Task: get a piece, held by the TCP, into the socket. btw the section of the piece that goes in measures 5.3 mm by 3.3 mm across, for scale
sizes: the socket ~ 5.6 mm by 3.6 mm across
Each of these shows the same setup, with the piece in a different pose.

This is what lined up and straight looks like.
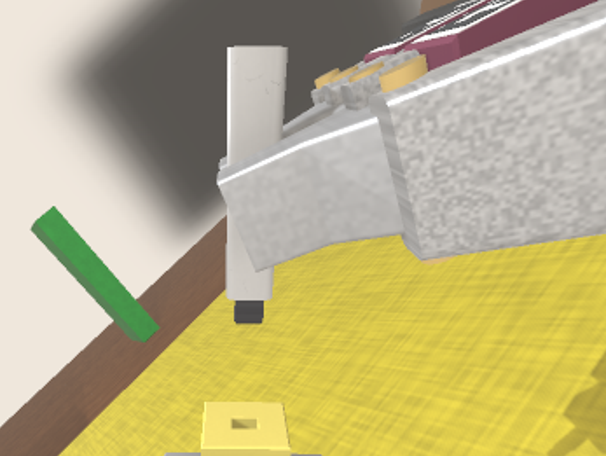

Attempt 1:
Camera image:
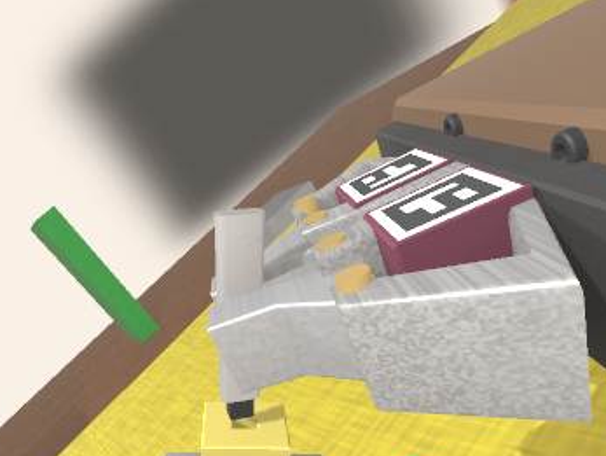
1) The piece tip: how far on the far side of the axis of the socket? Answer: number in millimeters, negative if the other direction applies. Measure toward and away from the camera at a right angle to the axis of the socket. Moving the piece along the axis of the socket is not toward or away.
-0.5
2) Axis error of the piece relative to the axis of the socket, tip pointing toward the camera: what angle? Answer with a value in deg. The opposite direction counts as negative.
0
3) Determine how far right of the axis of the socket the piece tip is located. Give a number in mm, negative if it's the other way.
-1.1
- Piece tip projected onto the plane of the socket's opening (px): (239, 424)

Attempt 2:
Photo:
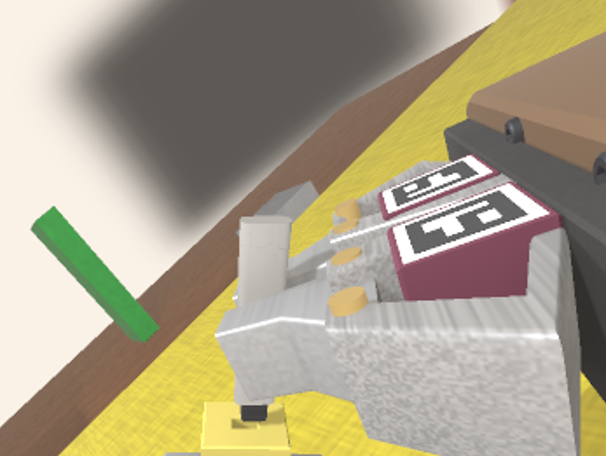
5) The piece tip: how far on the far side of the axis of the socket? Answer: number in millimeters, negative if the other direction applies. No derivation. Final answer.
-0.4
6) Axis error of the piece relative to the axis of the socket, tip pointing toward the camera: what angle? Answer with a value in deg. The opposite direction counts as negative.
-3
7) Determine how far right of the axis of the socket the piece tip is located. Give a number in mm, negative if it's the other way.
1.7
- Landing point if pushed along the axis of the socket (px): (252, 424)

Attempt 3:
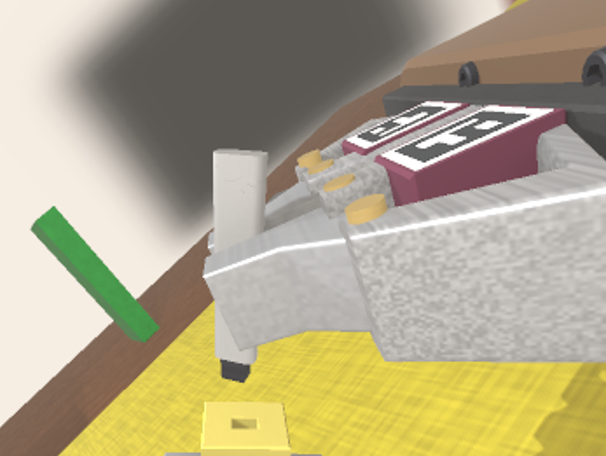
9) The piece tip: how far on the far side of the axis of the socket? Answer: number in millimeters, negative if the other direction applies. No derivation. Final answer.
0.4
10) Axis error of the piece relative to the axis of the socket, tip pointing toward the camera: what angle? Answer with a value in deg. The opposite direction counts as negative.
-3
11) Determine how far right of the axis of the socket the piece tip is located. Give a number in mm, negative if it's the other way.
-2.2
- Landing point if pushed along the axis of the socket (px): (234, 421)

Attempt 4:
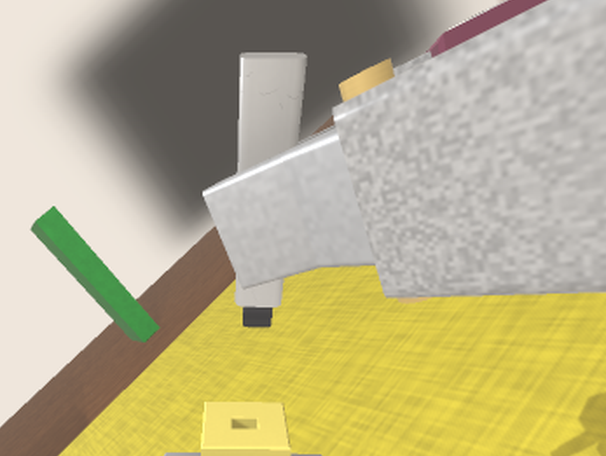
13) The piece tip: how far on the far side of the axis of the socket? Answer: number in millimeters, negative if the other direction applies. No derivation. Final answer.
0.1
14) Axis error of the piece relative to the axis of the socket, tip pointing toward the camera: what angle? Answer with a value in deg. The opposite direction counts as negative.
-11
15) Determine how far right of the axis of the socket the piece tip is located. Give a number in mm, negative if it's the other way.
1.6
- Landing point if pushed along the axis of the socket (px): (252, 422)
